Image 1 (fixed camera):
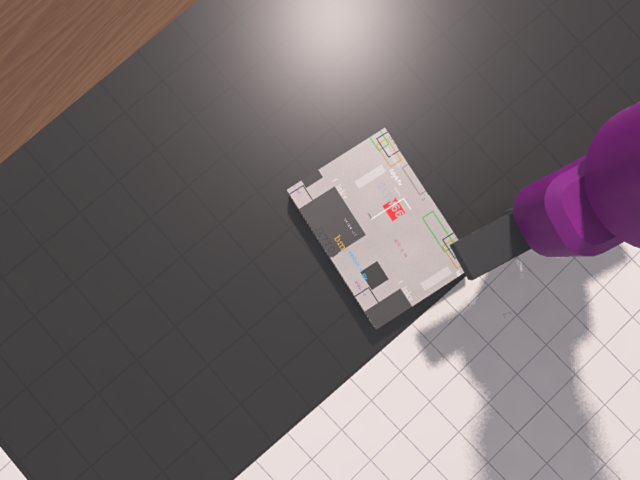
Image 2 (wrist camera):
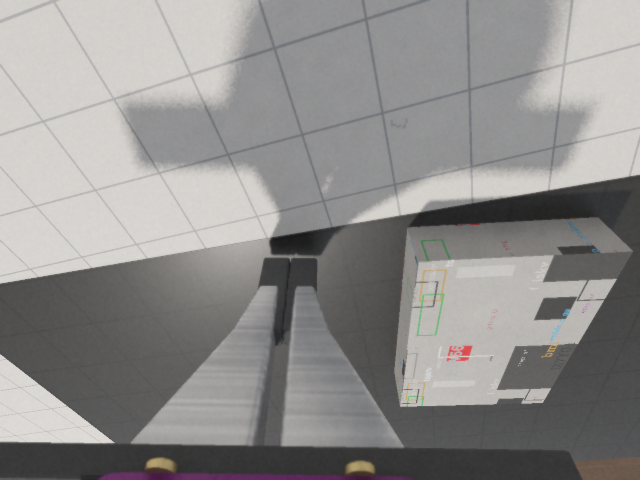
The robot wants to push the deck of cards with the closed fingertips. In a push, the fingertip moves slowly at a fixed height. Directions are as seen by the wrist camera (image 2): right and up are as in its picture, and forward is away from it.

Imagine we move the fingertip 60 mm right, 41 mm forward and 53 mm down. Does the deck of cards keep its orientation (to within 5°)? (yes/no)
no

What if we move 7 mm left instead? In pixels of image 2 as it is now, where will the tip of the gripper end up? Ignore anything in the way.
[268, 265]

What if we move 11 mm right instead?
[325, 265]

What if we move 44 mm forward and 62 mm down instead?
[298, 397]
